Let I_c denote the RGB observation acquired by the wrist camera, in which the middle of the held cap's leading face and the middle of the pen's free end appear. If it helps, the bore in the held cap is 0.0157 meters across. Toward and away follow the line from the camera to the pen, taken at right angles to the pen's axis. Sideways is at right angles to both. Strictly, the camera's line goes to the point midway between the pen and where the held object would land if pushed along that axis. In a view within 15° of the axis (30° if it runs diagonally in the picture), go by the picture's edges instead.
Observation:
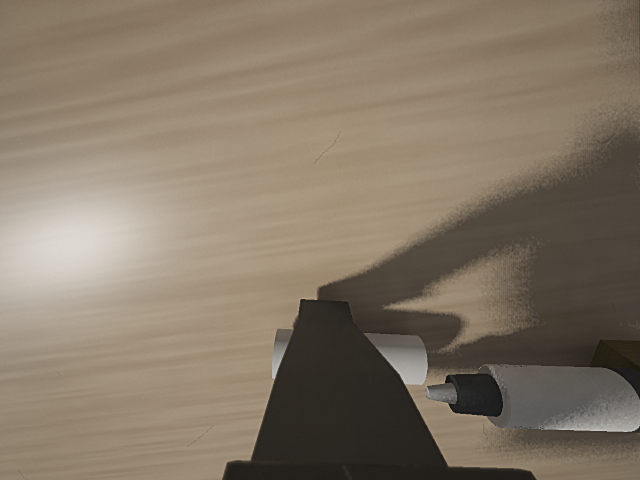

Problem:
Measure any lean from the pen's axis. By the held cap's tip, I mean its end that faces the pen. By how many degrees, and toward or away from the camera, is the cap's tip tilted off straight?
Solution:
3 degrees, away from the camera.

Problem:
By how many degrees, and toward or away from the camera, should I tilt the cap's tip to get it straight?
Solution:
3 degrees, toward the camera.

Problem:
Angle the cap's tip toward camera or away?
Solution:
toward

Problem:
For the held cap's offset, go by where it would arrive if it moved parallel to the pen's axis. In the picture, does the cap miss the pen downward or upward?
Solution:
It misses upward in the picture.

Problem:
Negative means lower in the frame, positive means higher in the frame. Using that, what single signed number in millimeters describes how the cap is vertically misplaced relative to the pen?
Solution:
+11.9 mm
